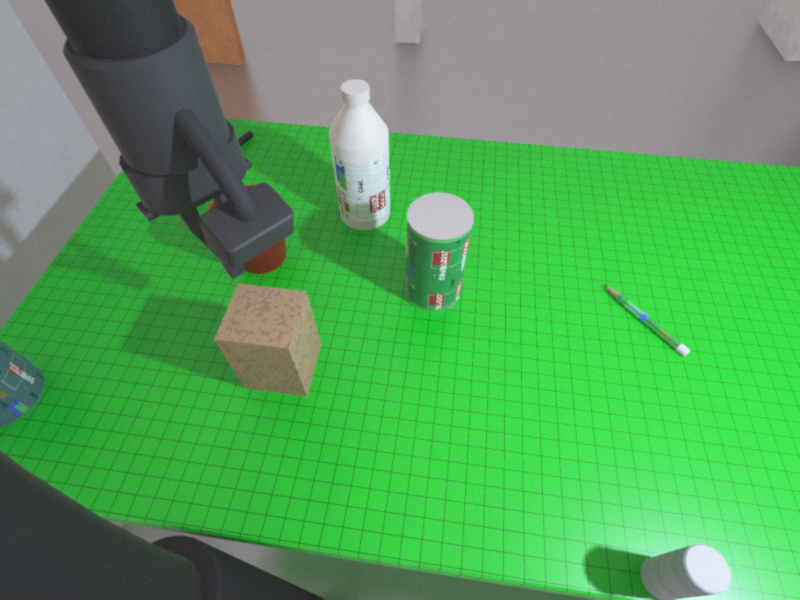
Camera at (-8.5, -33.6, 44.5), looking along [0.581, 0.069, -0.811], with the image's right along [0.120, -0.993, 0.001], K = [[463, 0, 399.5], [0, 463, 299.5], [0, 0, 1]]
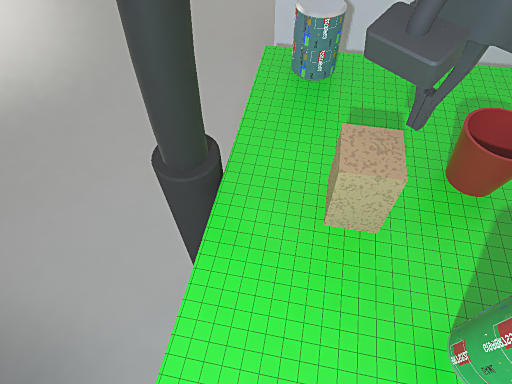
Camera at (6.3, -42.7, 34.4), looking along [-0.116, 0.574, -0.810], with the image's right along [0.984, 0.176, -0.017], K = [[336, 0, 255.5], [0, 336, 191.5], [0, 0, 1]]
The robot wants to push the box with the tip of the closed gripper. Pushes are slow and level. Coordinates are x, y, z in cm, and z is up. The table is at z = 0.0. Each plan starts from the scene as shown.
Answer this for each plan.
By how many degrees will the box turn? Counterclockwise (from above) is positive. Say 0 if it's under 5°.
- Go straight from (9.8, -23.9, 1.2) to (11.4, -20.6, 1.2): -11
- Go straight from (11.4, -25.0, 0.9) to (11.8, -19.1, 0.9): -39
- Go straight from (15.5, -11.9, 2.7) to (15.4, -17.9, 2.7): -39
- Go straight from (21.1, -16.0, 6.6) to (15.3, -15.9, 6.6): 20
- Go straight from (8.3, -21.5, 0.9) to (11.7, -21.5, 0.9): 30
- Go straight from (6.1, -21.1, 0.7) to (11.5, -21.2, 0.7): 32
